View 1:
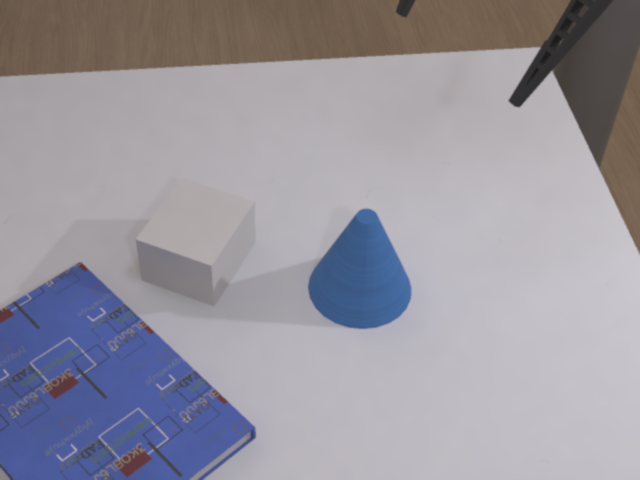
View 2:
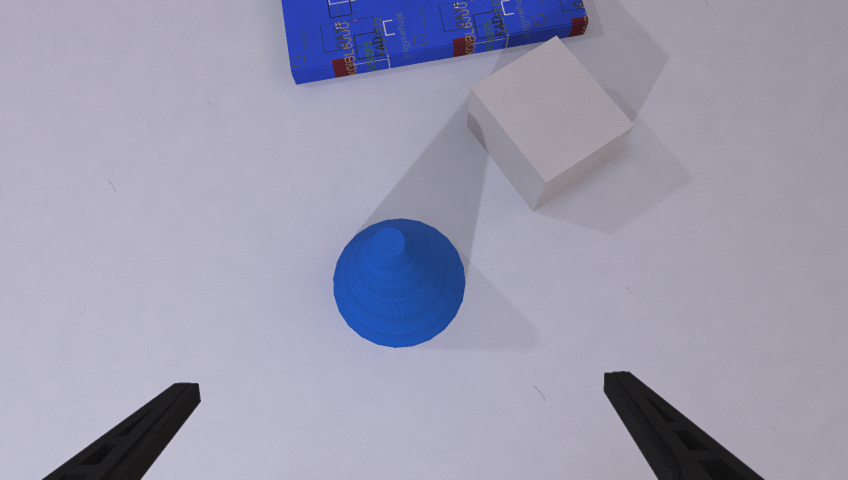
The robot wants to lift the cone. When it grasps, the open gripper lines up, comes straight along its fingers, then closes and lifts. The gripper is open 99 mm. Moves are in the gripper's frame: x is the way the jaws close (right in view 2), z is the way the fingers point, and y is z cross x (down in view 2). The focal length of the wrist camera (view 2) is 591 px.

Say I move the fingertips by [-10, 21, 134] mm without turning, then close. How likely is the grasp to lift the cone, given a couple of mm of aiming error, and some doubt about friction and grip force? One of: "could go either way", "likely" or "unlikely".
unlikely

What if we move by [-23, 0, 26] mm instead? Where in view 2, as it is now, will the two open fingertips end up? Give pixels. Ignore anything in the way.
[155, 351] and [496, 342]

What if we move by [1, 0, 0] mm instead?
[202, 391] and [605, 381]

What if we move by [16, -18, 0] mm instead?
[259, 320] and [674, 309]

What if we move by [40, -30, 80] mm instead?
[382, 211] and [653, 203]
